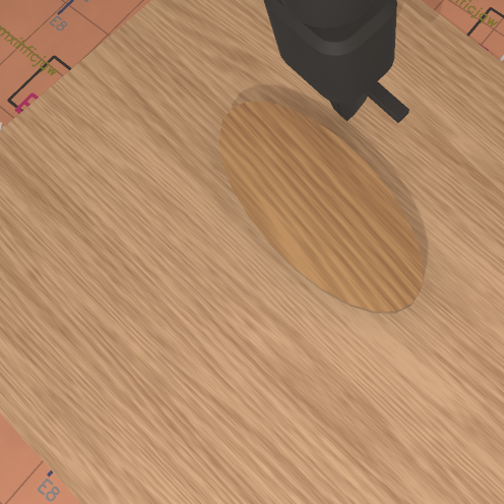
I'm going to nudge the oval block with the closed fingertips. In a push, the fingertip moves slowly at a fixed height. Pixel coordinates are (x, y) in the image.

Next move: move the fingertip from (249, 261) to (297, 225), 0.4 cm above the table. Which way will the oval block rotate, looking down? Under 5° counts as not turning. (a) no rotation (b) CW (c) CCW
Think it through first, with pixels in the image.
In the image, it goes mostly right.
The center of mass is at (318, 204).
The push's line passes through the center of mass.
Pushing right, through the center of mass, slides it with almost no turn.
Answer: a
